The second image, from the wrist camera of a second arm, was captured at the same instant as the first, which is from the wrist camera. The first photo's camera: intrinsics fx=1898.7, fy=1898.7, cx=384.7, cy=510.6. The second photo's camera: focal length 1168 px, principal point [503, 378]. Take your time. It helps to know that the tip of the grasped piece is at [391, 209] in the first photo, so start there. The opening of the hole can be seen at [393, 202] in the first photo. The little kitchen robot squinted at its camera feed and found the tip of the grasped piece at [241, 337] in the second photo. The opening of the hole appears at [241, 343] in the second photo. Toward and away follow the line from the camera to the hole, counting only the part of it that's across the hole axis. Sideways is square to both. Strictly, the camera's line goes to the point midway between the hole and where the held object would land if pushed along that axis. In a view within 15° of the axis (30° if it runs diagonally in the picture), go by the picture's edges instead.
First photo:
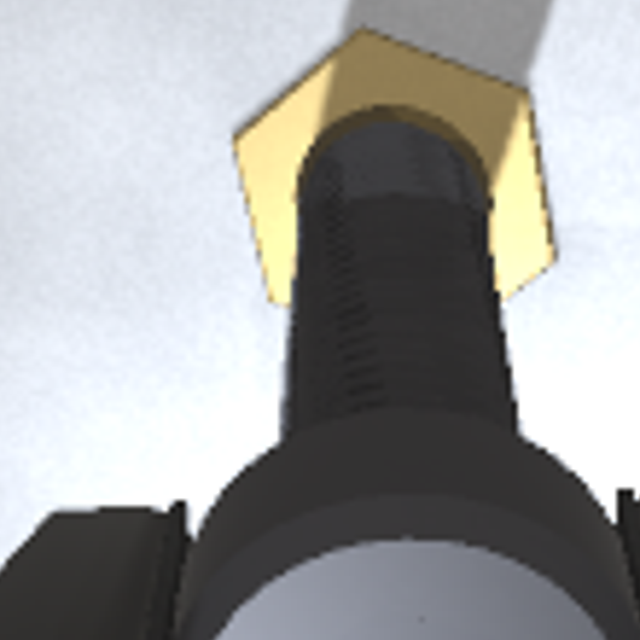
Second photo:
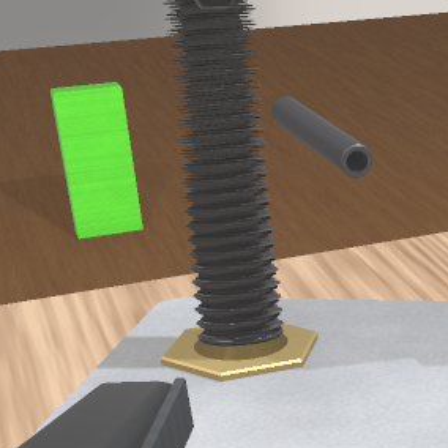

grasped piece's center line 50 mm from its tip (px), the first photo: [401, 481]
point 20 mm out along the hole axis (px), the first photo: [358, 289]
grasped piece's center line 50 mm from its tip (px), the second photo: [214, 59]
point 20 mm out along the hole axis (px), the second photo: [232, 239]
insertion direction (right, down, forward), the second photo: [0.00, 0.92, 0.38]
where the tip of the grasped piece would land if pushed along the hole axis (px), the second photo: [242, 343]
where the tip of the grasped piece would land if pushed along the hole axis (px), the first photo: [393, 204]
